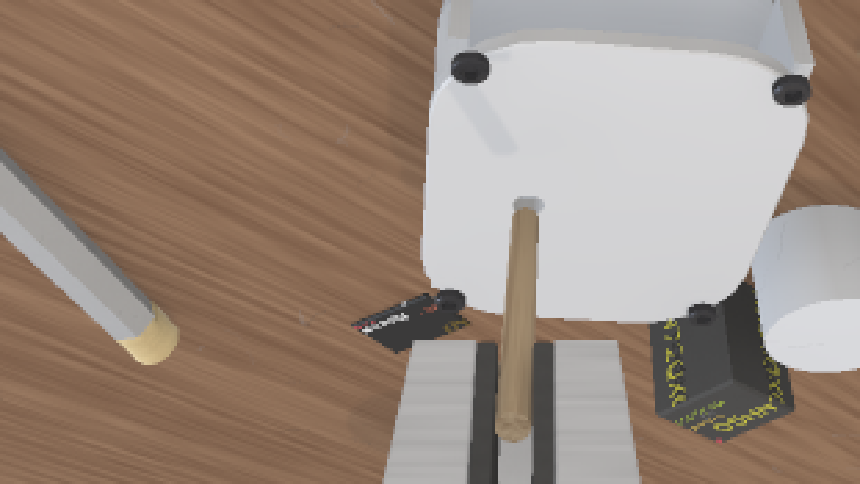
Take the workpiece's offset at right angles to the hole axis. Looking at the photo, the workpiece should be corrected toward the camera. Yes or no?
No

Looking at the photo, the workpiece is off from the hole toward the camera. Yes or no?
Yes

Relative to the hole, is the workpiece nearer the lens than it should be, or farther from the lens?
Nearer

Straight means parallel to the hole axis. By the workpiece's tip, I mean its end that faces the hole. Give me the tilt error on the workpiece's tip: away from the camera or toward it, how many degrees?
Away from the camera, 23°
